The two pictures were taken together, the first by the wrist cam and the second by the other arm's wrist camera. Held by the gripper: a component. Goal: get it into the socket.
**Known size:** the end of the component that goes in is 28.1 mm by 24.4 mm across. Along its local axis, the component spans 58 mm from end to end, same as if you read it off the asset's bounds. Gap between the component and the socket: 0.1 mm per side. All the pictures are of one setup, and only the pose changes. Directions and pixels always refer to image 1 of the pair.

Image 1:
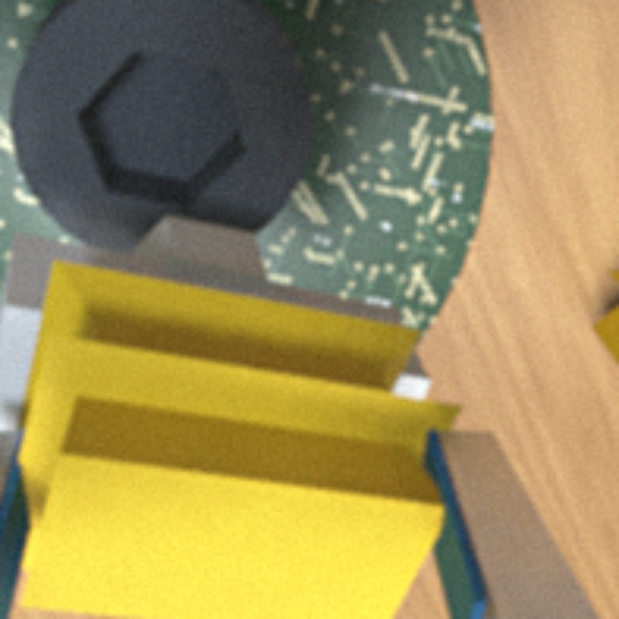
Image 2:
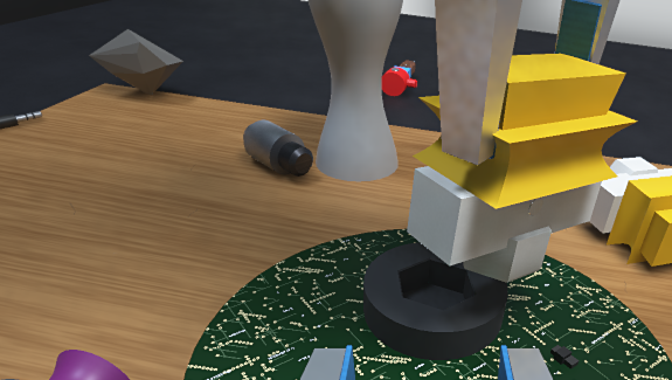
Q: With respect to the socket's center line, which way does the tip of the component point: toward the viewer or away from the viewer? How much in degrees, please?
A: 0°
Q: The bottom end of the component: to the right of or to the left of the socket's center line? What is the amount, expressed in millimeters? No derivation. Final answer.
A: right, 4.1 mm
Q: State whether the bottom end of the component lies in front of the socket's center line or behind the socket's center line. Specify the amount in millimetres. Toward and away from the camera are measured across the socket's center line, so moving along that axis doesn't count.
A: behind, 19.1 mm
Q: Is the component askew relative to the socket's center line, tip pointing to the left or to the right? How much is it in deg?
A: left, 4°
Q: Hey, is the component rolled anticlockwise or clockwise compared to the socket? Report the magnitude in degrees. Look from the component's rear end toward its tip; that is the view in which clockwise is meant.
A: clockwise, 2°
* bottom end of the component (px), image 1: [190, 287]
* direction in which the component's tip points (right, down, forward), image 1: [-0.12, -0.53, 0.84]
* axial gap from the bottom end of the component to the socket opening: 17.7 mm

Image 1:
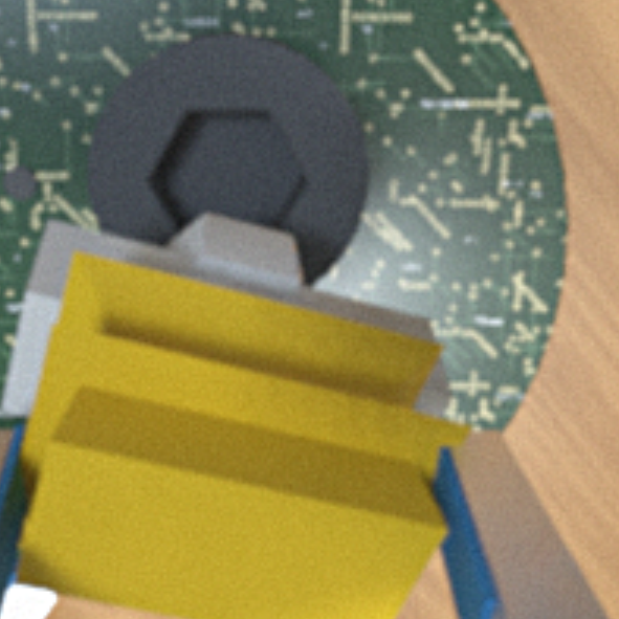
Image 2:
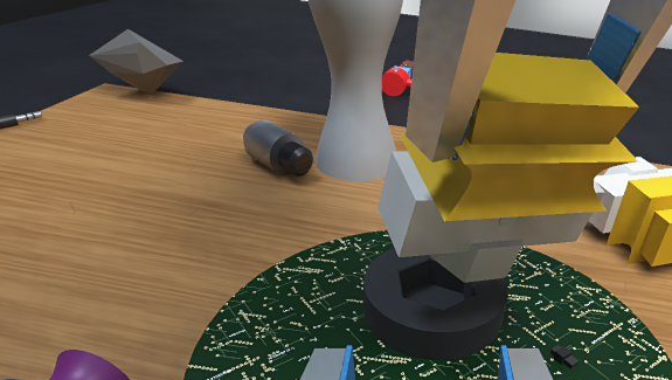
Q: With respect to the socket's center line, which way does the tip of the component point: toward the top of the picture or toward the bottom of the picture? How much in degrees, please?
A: up, 13°
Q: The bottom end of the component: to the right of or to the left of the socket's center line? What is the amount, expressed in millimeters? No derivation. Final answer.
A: right, 0.5 mm
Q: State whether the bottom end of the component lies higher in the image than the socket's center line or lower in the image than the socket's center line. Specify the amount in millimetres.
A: lower, 12.9 mm
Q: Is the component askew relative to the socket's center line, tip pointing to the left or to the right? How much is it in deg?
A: left, 2°
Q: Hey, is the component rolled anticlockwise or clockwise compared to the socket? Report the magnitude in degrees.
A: clockwise, 17°
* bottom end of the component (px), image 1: [226, 285]
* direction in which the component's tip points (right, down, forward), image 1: [0.00, -0.54, 0.84]
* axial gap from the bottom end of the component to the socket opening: 20.0 mm

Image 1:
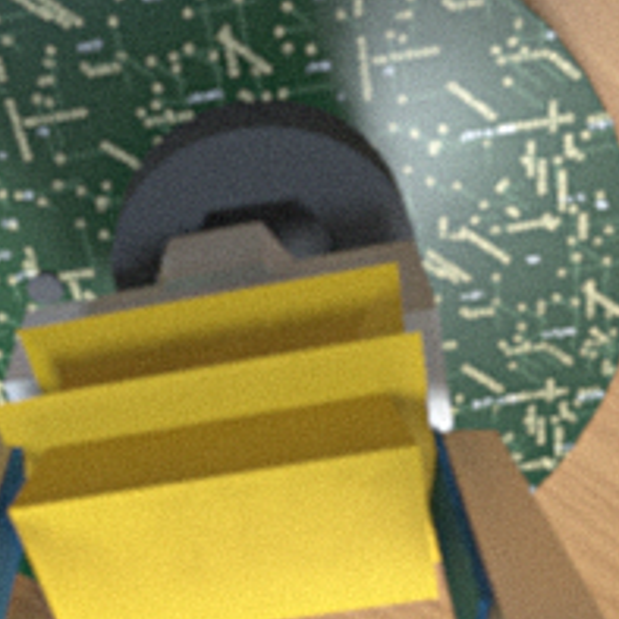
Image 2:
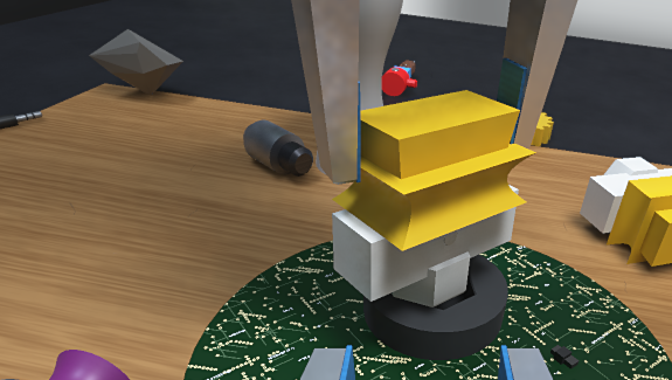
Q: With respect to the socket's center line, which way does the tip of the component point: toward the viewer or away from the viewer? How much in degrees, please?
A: away, 2°
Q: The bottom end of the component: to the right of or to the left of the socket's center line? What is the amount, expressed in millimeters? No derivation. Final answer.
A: left, 5.7 mm
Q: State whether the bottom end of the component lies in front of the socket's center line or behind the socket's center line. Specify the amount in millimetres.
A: behind, 2.0 mm
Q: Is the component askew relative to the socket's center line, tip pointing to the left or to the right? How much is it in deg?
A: 0°
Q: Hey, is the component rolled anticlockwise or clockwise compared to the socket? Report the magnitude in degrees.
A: anticlockwise, 1°
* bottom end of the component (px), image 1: [230, 293]
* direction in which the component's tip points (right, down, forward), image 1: [0.00, -0.51, 0.86]
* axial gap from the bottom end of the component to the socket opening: 3.1 mm
